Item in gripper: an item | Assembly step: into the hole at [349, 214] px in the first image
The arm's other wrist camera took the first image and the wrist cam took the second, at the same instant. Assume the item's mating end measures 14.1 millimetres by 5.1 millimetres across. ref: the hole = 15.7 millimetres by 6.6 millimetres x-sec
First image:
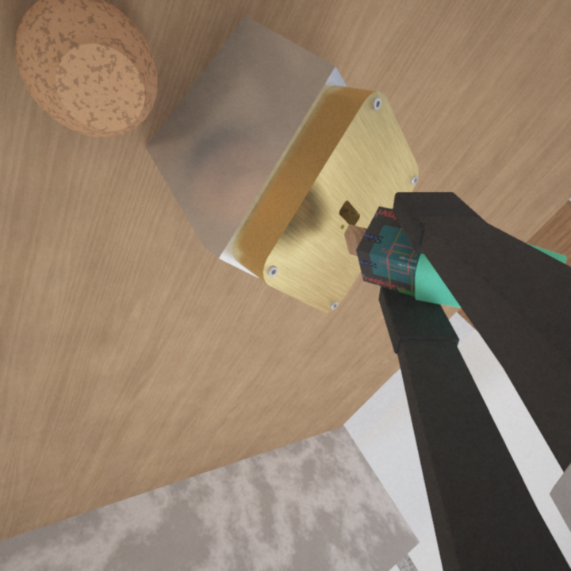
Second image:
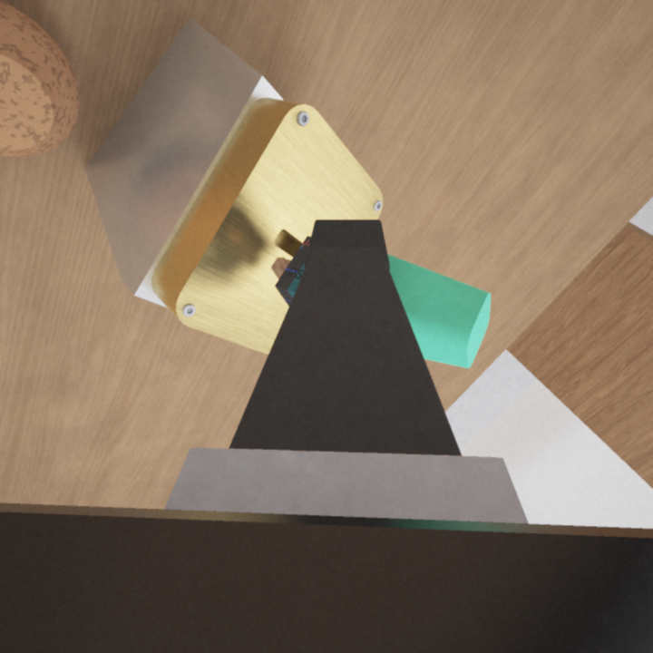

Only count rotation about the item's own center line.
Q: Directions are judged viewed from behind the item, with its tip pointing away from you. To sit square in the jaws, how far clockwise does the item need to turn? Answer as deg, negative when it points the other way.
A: 31
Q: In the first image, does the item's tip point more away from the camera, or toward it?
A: away
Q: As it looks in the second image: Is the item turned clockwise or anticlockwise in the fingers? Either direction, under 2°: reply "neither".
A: anticlockwise
